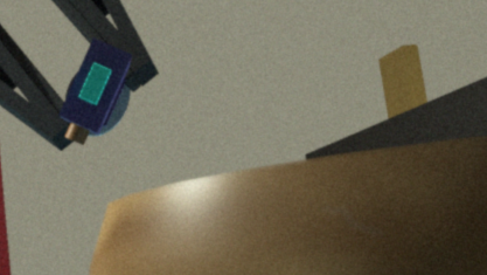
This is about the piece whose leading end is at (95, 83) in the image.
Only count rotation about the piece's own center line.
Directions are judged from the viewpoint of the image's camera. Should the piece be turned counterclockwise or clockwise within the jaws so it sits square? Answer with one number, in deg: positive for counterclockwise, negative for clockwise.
-27
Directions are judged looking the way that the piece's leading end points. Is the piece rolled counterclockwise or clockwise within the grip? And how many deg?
Clockwise, 27°
